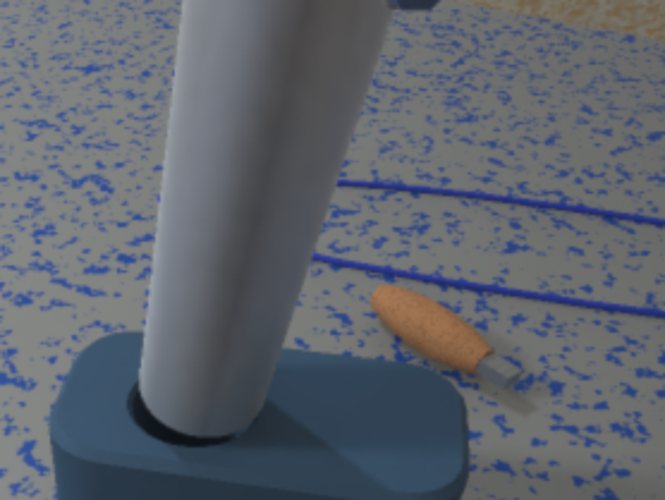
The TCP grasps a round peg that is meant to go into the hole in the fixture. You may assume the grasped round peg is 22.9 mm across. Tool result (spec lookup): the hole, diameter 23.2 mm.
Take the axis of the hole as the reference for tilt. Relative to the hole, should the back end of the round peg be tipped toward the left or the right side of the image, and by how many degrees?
Toward the left side, 6 degrees

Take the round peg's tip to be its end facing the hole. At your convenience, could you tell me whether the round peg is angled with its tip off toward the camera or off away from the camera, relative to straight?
Away

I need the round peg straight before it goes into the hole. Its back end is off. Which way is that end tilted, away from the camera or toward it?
Toward the camera.

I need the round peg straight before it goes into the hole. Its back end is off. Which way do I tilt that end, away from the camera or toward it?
Away from the camera.

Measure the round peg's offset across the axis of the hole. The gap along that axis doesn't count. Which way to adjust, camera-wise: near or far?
Far.

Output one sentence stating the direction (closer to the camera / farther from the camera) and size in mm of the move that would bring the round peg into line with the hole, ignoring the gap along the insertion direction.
Move it 2.1 mm farther from the camera.

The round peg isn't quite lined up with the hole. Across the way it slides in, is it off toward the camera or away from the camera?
toward

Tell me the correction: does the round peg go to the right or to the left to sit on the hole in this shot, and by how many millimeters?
To the left, 1.4 millimeters

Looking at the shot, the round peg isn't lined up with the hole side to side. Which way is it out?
Right
